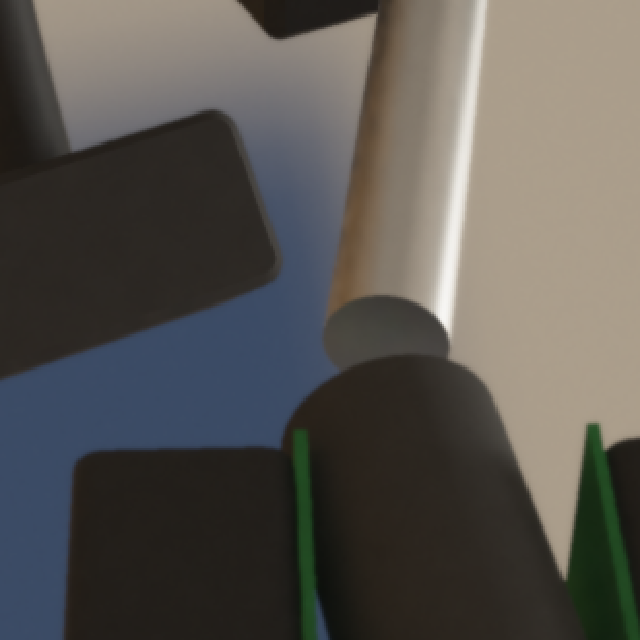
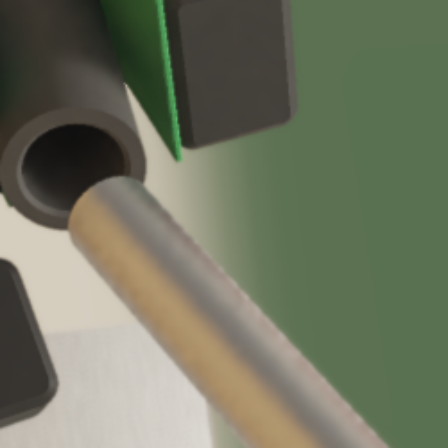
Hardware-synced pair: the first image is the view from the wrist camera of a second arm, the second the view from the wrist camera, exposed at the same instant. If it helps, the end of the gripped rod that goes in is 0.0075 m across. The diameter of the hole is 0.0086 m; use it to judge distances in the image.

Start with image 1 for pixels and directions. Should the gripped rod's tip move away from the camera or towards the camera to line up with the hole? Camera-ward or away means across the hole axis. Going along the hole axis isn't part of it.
towards
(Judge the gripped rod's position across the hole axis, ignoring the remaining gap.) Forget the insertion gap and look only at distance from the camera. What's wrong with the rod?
Too far from the camera.
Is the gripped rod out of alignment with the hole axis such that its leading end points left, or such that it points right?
left
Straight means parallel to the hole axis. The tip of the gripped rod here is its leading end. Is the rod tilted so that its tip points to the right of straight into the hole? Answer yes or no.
no
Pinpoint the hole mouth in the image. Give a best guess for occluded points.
(388, 437)
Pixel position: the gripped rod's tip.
(386, 342)
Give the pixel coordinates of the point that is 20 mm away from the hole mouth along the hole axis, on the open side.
(315, 214)
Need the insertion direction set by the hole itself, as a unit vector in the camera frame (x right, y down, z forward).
[0.18, 0.70, -0.69]
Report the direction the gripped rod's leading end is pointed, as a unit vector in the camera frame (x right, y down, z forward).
[-0.14, 0.73, -0.67]
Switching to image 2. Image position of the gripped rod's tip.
(110, 217)
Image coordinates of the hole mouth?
(74, 171)
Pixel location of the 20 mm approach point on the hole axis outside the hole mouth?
(110, 319)
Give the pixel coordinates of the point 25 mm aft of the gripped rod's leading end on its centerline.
(271, 397)
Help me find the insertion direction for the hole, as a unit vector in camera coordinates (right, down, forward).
[-0.27, -0.68, 0.68]
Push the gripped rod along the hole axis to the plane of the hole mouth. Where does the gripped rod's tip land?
(95, 157)
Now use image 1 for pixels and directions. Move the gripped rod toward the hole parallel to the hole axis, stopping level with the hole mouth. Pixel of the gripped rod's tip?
(421, 444)
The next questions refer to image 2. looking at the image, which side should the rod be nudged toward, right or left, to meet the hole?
left
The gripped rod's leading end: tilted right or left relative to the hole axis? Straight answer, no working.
left
